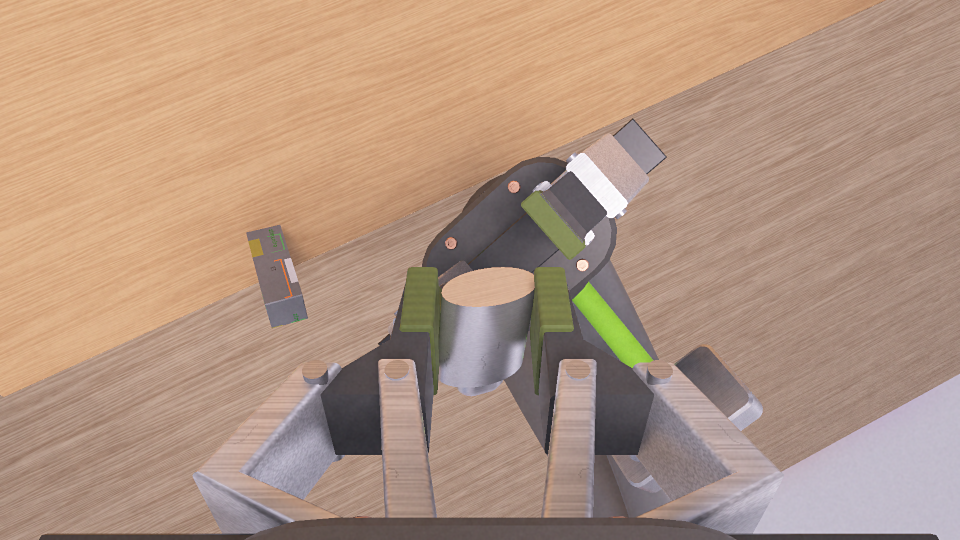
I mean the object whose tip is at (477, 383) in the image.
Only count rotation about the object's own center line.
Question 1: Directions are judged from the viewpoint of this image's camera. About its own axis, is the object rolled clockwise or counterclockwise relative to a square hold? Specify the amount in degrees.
24° counterclockwise
